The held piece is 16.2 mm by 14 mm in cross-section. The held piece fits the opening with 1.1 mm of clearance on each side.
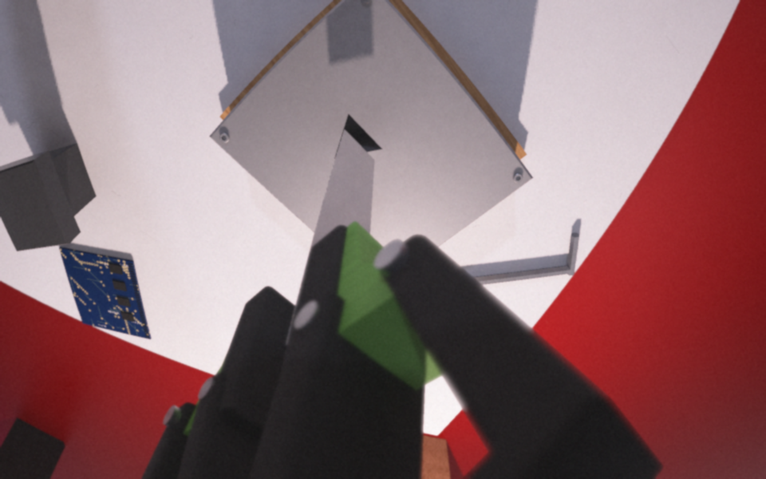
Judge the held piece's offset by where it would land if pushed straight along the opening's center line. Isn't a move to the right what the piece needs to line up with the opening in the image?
Yes
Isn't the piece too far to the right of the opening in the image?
No
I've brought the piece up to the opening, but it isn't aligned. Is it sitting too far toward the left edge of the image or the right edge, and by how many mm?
The left edge, 0.8 mm
